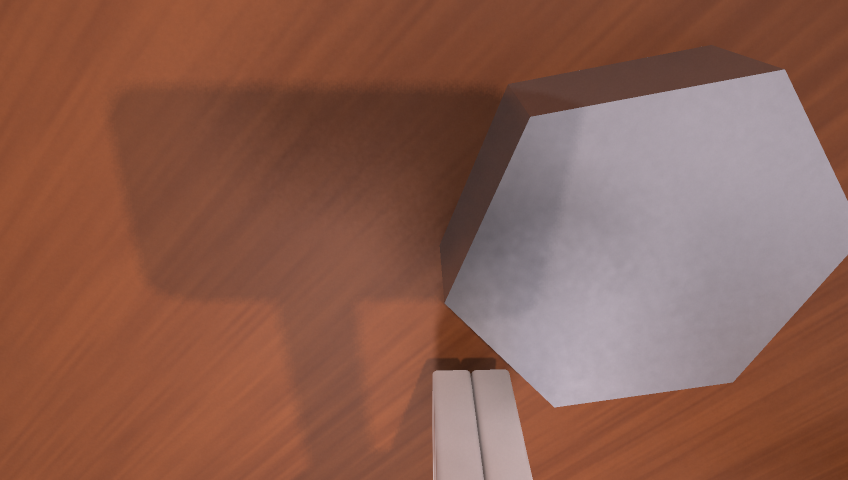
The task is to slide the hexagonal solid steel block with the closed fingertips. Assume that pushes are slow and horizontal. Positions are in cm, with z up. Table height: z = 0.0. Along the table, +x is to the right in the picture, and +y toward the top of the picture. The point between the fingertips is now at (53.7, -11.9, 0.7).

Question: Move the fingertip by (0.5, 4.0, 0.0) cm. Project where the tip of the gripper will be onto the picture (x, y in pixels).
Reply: (508, 242)

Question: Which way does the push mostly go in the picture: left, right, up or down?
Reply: up

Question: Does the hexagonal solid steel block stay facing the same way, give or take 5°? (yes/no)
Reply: no

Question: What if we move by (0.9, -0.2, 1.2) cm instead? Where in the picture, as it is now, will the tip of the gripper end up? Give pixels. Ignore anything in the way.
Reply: (519, 465)

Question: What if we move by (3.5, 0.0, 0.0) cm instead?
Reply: (637, 406)
